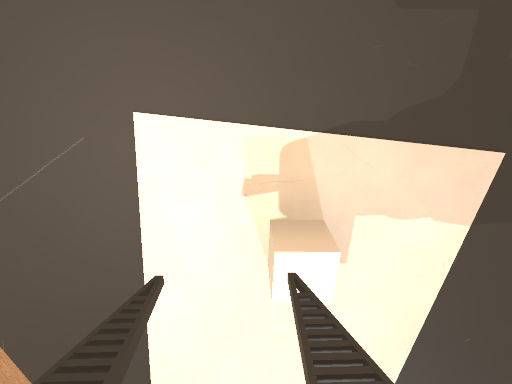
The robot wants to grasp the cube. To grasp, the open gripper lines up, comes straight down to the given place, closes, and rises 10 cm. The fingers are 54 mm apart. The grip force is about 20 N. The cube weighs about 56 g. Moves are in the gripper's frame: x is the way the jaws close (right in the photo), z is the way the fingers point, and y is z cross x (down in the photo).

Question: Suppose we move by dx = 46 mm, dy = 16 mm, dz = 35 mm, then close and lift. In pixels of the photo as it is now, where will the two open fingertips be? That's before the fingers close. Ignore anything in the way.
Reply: (264, 258) and (356, 256)

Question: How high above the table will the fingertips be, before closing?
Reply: 42 mm

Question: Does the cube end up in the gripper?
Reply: No.

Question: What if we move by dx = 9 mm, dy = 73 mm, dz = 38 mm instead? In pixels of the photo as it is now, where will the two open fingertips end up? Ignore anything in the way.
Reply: (210, 326) and (289, 324)

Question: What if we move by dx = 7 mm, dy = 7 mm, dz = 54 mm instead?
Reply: (202, 228) and (286, 226)

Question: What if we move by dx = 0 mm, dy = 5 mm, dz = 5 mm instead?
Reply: (168, 280) and (285, 278)

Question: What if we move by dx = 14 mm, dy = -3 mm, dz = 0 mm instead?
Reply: (195, 272) and (320, 269)
